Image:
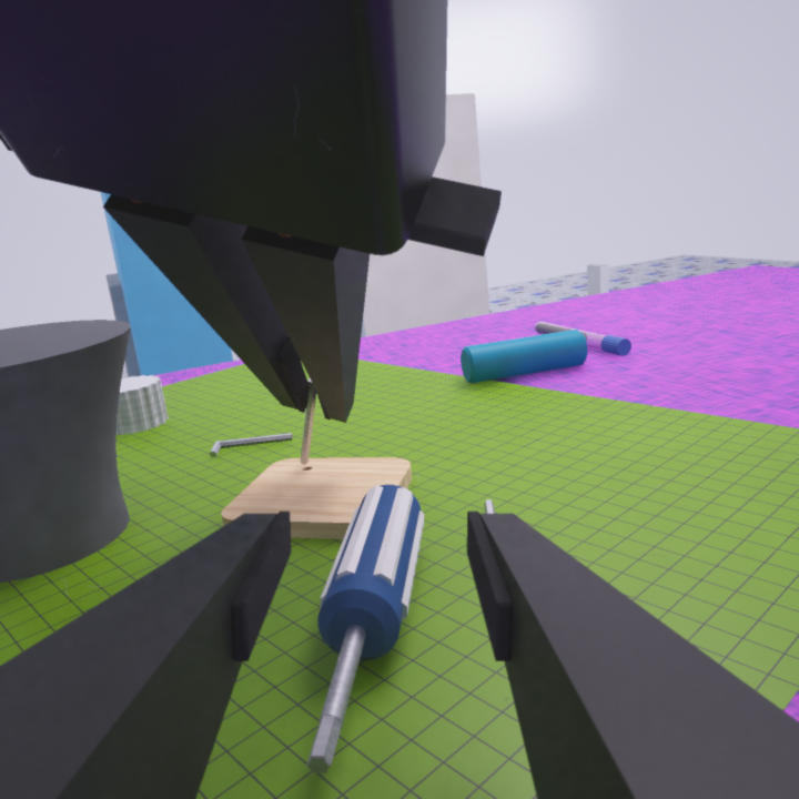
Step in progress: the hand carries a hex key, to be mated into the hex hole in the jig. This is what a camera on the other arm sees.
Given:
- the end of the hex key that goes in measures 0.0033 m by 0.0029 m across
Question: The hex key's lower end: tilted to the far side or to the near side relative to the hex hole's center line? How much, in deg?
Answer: 11° to the far side
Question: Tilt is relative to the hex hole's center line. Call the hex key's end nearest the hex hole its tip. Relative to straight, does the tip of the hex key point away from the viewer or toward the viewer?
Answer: away
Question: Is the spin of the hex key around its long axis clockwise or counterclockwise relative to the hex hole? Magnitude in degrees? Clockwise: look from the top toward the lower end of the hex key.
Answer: Unclear from this view: somewhere between 51° clockwise and 8° counterclockwise. I'd look again from closer, or from another side.
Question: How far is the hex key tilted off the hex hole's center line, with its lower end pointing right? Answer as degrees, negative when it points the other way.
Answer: -13
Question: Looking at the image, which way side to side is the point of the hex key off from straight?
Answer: Left
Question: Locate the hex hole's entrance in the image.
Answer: (307, 468)
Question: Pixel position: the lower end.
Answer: (303, 462)
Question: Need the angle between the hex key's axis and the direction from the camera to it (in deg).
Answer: 59
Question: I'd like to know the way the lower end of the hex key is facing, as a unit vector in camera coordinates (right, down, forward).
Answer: [-0.16, 0.89, 0.43]
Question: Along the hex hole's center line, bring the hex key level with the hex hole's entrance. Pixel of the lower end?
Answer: (304, 468)
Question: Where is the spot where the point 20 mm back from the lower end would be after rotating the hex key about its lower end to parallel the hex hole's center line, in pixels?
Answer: (296, 412)
